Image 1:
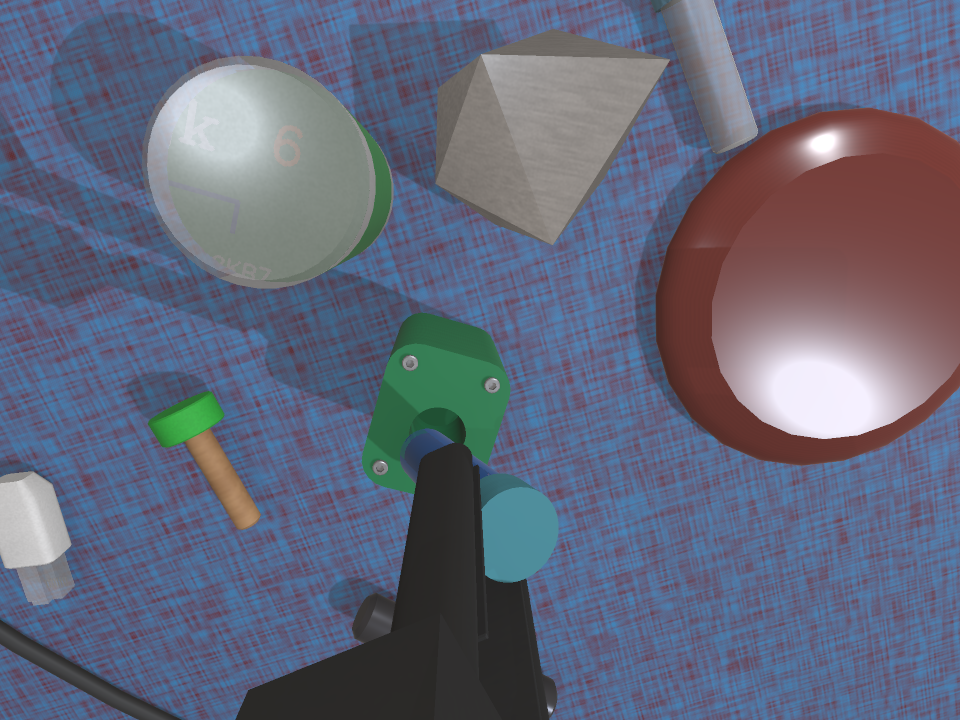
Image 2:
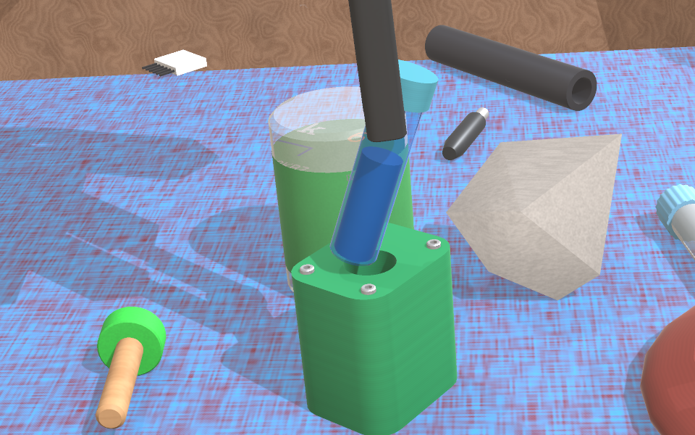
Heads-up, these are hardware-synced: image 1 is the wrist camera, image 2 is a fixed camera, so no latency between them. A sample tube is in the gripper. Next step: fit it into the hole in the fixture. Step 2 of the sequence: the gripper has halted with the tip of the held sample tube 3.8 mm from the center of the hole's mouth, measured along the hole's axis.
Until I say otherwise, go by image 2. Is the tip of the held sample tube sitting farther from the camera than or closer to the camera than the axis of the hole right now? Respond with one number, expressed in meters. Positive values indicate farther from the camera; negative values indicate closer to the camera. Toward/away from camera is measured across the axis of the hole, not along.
-0.0019
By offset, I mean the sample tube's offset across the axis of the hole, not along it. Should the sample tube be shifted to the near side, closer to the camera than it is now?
No
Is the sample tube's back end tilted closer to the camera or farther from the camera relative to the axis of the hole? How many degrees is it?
0.9° farther
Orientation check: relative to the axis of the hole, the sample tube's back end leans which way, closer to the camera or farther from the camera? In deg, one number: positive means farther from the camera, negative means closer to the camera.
0.9
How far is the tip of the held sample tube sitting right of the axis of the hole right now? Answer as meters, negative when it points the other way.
-0.0046
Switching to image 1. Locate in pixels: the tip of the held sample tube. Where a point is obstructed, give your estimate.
(424, 453)
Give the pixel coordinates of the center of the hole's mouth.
(437, 434)
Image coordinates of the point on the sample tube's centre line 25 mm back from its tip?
(456, 482)
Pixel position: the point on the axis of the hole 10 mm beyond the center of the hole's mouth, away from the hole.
(437, 450)
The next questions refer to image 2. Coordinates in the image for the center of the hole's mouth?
(369, 262)
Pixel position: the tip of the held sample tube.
(352, 255)
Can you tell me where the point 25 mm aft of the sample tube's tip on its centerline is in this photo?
(377, 174)
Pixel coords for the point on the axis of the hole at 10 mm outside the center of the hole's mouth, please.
(367, 230)
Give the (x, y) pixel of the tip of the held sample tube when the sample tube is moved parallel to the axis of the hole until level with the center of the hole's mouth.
(353, 267)
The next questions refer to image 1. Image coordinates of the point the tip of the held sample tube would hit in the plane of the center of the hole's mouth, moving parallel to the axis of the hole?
(424, 447)
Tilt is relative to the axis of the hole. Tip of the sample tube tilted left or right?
Left
